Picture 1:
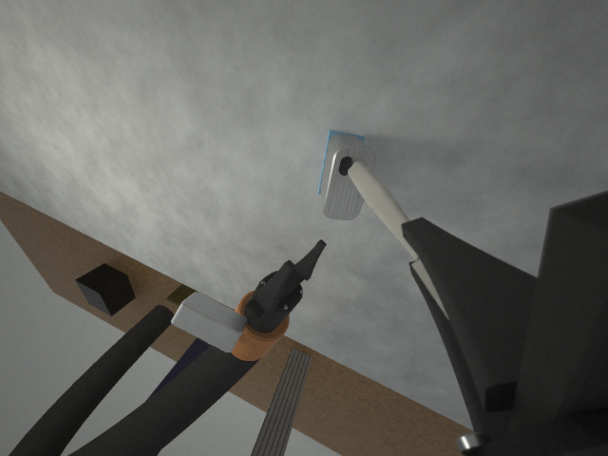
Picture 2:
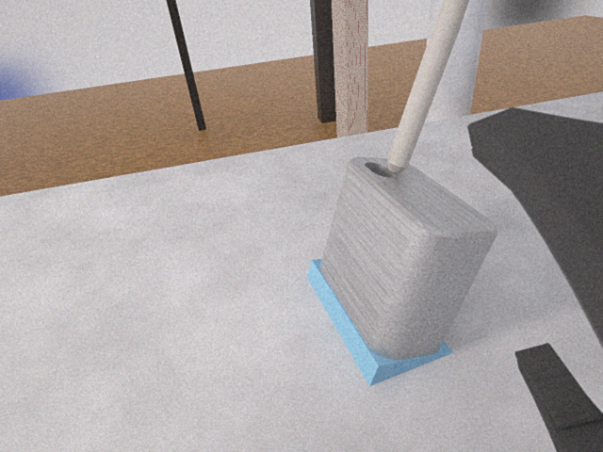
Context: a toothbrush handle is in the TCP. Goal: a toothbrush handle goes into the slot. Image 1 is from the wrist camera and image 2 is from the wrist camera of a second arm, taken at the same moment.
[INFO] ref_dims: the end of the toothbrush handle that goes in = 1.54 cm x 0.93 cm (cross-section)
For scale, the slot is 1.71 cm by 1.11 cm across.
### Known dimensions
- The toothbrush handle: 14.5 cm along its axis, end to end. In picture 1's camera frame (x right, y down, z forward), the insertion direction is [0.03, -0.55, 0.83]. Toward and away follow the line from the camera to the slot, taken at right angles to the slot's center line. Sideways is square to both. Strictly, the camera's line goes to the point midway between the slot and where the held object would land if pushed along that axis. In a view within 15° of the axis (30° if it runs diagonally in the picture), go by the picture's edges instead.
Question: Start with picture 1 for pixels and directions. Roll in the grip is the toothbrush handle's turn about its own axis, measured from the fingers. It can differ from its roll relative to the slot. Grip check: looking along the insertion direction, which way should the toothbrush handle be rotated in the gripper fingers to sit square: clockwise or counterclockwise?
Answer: Clockwise

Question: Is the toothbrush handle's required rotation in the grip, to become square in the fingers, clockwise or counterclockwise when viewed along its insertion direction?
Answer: Clockwise

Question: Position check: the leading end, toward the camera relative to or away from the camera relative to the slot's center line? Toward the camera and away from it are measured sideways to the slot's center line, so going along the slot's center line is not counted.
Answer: Away

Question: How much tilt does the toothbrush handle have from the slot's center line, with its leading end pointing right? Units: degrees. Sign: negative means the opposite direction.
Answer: -3

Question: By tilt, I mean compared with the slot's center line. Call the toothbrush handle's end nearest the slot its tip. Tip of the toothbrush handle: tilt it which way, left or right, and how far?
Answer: 3° to the right

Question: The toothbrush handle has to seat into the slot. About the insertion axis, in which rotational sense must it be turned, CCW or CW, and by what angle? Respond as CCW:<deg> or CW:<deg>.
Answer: CCW:33

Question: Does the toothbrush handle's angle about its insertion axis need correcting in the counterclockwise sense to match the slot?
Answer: Yes.
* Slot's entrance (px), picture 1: [345, 166]
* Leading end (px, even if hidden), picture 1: [354, 167]
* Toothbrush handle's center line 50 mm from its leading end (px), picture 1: [371, 189]
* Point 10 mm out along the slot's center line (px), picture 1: [347, 169]
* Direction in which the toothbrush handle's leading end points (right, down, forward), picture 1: [-0.03, -0.54, 0.84]
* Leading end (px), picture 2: [394, 169]
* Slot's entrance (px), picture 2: [379, 169]
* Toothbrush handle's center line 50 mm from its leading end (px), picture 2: [436, 54]
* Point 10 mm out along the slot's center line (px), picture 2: [386, 148]
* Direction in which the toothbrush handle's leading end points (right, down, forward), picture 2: [-0.24, 0.87, 0.44]
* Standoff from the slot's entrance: 0.0 cm
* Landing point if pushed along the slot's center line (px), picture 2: [394, 170]
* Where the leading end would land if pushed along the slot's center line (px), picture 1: [354, 167]

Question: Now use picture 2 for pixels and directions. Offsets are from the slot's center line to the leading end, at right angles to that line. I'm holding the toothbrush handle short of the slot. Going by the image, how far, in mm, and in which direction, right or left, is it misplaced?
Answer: 6 mm, right

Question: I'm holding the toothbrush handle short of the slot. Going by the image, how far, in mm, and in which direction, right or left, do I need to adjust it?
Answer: 6 mm, left

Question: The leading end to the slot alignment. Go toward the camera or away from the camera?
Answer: Toward

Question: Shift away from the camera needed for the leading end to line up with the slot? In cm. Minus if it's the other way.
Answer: -0.5
